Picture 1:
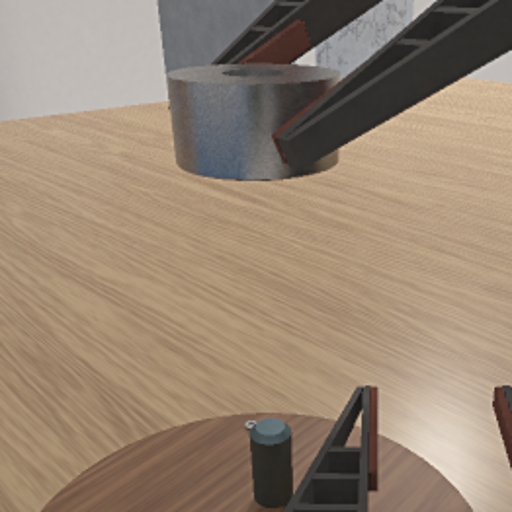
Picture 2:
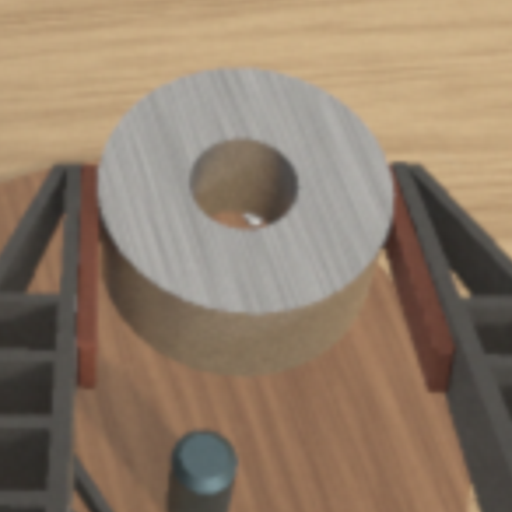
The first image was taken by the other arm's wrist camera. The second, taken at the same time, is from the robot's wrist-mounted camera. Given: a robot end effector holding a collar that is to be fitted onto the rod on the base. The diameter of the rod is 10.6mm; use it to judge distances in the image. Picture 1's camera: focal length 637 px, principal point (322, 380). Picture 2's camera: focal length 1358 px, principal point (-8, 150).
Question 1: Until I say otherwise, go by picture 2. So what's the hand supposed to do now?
It's lined up and straight, so guide it straight on.
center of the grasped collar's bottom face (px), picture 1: (258, 160)
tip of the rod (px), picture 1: (270, 426)
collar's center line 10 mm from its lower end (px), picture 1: (255, 105)
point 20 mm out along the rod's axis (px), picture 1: (266, 357)
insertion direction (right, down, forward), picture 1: [0.00, 0.85, 0.53]
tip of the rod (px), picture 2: (204, 456)
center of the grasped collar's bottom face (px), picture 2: (233, 254)
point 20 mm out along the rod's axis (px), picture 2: (212, 405)
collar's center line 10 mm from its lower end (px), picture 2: (239, 210)
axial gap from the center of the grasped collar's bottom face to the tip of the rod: 64.7 mm
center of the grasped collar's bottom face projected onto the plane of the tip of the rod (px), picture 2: (203, 458)
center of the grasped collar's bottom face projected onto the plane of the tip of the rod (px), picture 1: (271, 426)
